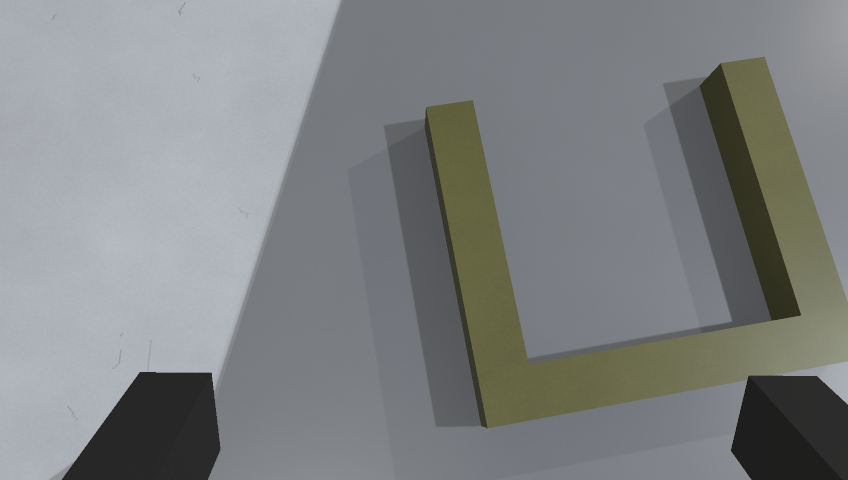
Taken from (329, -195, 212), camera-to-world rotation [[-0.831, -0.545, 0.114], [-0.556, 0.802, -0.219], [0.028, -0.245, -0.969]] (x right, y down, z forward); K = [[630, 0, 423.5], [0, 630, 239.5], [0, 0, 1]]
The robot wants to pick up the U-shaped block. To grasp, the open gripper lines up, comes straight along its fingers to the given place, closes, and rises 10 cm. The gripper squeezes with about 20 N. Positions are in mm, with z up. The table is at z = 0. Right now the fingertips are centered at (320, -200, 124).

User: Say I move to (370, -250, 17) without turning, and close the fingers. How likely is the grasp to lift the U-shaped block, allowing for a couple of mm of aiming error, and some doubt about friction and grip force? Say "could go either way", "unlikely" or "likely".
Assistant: could go either way

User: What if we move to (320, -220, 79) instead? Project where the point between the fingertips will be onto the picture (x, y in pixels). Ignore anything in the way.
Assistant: (507, 320)

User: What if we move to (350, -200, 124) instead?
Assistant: (298, 281)
